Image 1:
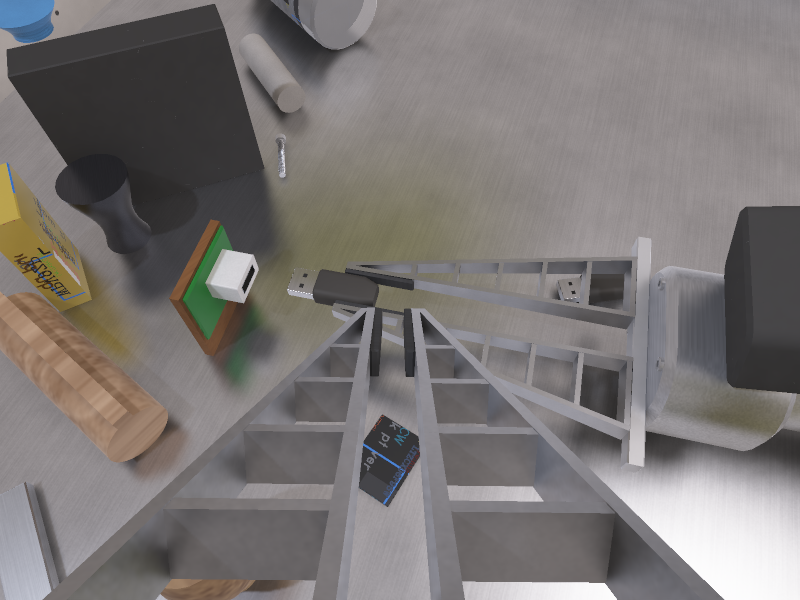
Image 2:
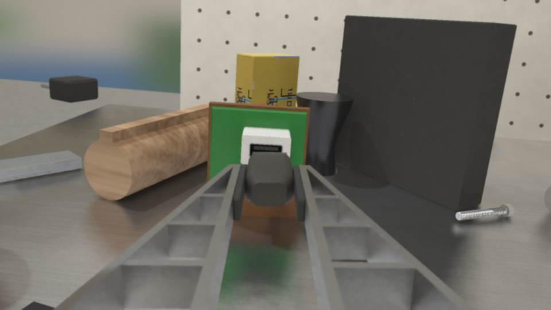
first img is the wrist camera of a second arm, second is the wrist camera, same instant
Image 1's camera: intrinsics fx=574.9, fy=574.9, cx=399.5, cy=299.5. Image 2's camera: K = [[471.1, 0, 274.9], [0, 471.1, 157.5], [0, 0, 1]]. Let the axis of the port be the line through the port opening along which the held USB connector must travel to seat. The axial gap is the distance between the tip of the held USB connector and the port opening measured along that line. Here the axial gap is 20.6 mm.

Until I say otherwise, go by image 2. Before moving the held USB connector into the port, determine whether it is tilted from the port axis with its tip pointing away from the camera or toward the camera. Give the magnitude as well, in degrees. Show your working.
Tip at (269, 158)
30 mm back along its center line: (269, 185)
If it were straight, that would be at (270, 187)
The difference has a component of 2.2 px toward the camera
At about 3.22 px/mm, that's 2.2 / 3.22 = 0.7 mm
Its rear end leans asin(0.7 / 30) = 1° that way, so its tip points away from the camera
Answer: away, 1°
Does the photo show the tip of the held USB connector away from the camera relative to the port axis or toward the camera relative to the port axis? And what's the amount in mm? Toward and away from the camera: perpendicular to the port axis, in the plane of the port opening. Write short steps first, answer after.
Image 2: tip at (269, 158), port at (265, 151)
Image 1: tip at (292, 280), port at (248, 279)
Let g be the gap along the axis, d the offset away from image 2's camera, and s the offset to the right in image 2
s ≈ 1.5 mm
In image 2 it looks 2.5 mm out along the axis: 0.27 g + 0.96 d - 0.01 s = 2.5
In image 1 it looks 18.3 mm out along the axis: 0.93 g + 0.34 d + 0.17 s = 18.3
Solving: g = 20.6 mm, d = -3.2 mm
Answer: toward, 3.2 mm
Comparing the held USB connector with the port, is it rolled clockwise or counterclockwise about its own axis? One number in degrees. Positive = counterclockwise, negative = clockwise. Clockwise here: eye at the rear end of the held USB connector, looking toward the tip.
3
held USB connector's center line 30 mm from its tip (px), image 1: (357, 293)
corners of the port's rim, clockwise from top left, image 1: (252, 264), (254, 270), (244, 293), (241, 287)
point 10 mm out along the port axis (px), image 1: (269, 283)
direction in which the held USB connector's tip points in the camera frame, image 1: [-0.97, -0.18, 0.15]
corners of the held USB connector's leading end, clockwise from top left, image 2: (252, 151), (287, 152), (286, 164), (252, 164)
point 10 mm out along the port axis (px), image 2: (265, 158)
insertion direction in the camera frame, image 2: [-0.01, -0.28, 0.96]
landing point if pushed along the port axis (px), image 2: (269, 143)
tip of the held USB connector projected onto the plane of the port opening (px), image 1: (247, 272)
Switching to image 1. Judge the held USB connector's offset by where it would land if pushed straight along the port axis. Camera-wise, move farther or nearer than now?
Farther
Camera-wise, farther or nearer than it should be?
Nearer
